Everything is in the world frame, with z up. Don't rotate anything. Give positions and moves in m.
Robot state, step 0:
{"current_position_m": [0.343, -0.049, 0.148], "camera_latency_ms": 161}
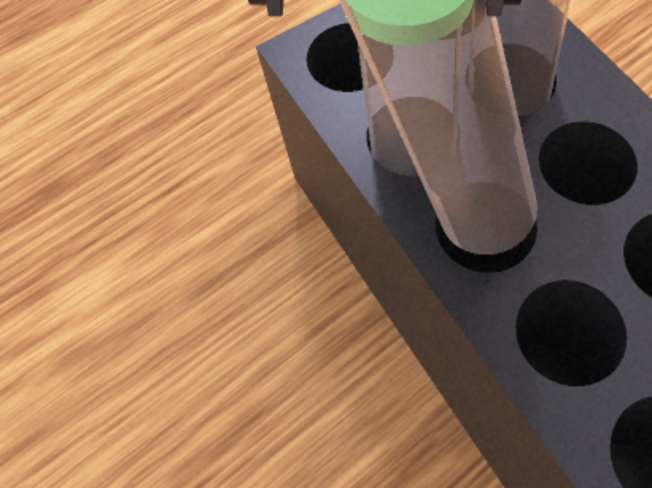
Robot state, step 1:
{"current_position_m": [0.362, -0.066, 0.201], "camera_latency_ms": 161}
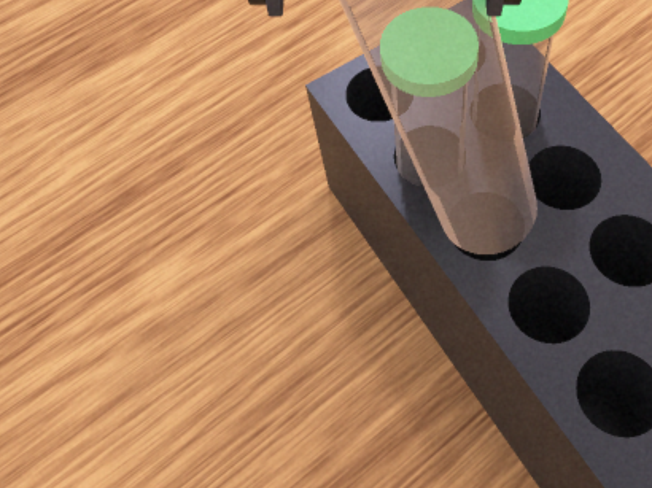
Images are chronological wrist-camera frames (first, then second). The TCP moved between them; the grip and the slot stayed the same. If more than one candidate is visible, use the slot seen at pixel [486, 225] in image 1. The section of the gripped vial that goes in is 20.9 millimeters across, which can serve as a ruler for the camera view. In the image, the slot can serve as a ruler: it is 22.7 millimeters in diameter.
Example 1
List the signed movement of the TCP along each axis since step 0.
[0.019, -0.017, 0.053]

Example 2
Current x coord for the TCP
0.362

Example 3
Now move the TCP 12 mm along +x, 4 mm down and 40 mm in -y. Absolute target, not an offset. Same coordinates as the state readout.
[0.374, -0.106, 0.197]

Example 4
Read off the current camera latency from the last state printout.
161 ms
